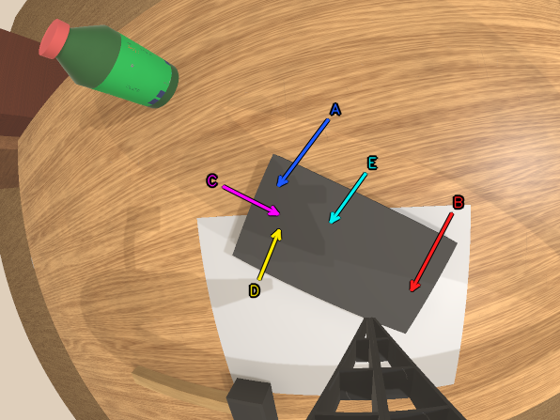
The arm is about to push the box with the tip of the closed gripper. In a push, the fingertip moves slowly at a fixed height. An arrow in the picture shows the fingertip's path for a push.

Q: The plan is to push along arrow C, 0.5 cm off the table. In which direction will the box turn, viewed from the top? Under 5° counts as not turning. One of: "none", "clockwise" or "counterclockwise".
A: none

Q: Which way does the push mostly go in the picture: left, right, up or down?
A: right
